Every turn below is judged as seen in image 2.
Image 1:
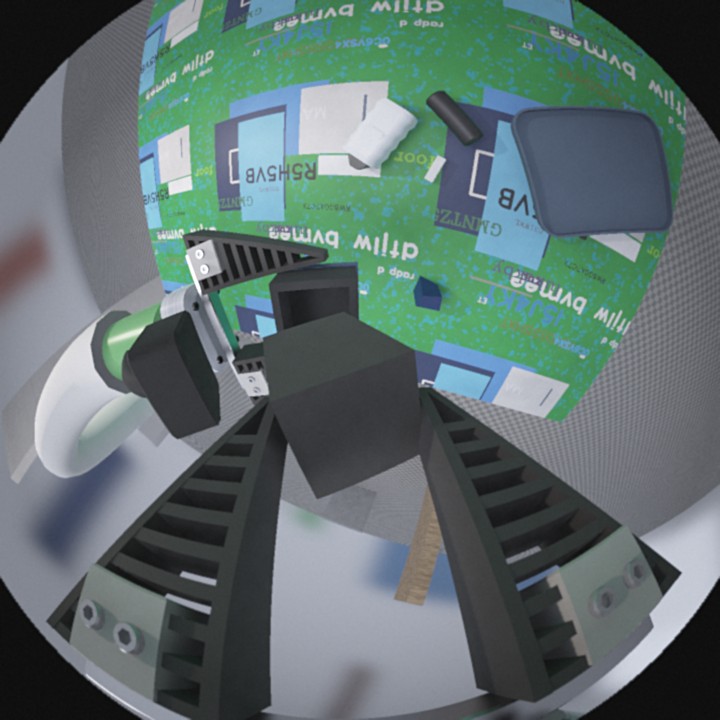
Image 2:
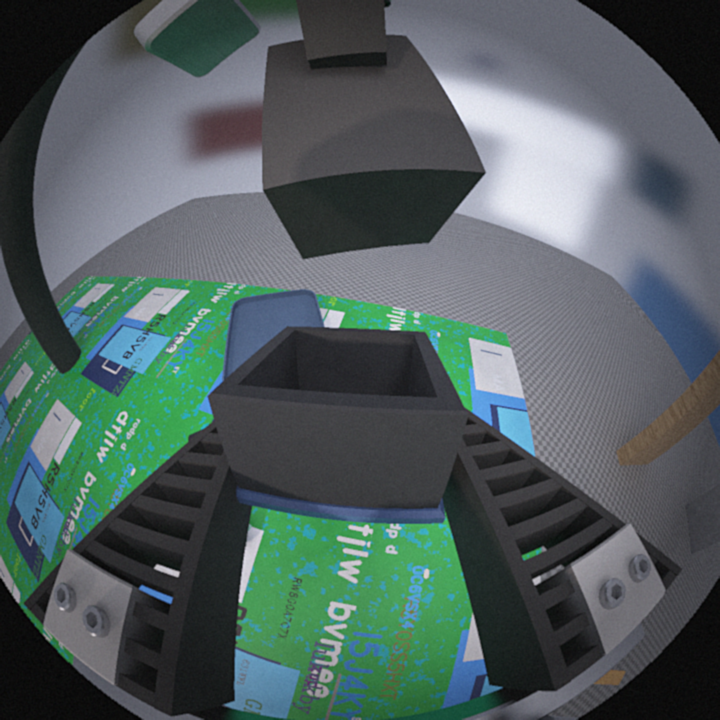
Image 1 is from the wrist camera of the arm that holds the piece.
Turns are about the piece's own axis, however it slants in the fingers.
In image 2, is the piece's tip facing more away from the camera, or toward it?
toward
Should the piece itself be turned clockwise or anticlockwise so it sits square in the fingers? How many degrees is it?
anticlockwise, 10°
